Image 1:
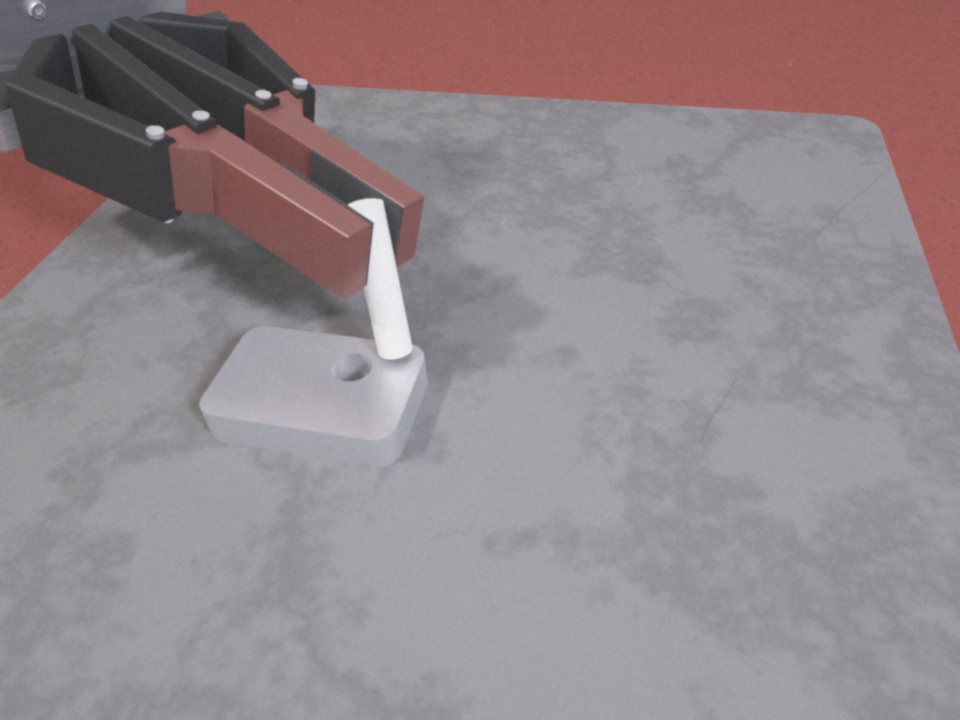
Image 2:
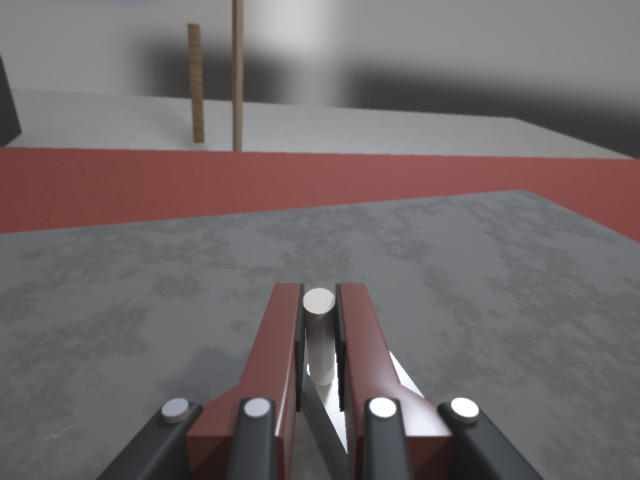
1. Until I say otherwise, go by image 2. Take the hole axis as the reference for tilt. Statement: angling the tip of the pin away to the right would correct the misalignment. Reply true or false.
false
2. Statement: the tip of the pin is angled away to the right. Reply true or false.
true
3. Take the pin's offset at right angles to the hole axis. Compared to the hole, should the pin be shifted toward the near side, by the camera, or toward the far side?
Toward the near side, 5 mm.
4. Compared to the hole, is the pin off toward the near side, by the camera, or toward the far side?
Toward the far side, 5 mm.
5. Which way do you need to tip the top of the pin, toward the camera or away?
away
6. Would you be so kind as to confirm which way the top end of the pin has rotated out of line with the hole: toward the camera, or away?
Toward
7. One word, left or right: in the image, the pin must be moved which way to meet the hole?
right
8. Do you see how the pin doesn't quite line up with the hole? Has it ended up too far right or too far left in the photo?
It's ended up too far left.
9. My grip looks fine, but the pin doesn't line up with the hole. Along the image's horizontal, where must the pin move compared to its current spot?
To the right of it.
